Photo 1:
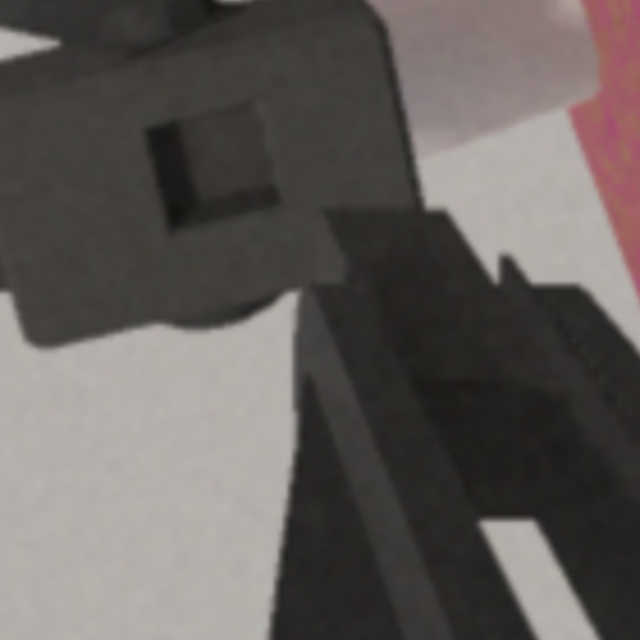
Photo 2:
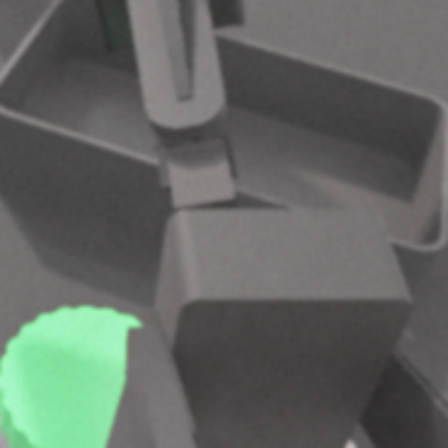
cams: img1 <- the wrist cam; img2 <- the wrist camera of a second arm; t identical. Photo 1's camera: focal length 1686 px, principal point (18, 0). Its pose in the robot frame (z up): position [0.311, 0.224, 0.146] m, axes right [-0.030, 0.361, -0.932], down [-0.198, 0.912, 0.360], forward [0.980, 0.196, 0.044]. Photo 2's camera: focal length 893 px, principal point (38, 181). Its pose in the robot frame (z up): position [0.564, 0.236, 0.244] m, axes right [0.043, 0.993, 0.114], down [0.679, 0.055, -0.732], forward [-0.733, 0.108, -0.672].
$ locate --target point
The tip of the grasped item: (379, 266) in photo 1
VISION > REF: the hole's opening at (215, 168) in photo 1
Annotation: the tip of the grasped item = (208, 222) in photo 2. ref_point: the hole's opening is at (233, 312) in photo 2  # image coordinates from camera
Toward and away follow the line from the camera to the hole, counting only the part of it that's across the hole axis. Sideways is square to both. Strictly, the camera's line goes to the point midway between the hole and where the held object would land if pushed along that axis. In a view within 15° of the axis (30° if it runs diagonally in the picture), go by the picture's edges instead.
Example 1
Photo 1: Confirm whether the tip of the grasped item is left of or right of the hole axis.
right
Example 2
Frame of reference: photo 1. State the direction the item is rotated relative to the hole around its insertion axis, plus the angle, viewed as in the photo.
clockwise, 15°
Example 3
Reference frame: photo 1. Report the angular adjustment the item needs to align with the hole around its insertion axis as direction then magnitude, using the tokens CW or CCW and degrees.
CCW 15
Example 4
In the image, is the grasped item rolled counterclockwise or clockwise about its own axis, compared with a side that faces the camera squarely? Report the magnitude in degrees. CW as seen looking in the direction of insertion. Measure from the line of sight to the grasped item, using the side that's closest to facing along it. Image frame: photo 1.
clockwise, 28°
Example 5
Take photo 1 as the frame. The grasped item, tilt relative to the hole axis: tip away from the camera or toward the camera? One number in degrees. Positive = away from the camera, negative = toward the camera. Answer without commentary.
0
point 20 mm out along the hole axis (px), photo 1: (239, 243)
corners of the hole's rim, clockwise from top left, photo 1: (146, 130), (258, 102), (282, 206), (173, 233)
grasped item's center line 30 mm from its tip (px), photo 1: (468, 437)
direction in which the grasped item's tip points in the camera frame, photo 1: [0.00, -0.25, 0.97]
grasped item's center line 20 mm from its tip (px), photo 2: (195, 148)
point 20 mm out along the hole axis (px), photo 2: (215, 215)
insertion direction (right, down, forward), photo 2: [0.00, 0.71, -0.70]
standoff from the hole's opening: 29 mm
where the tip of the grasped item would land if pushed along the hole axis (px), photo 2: (231, 353)
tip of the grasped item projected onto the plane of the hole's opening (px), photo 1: (322, 155)
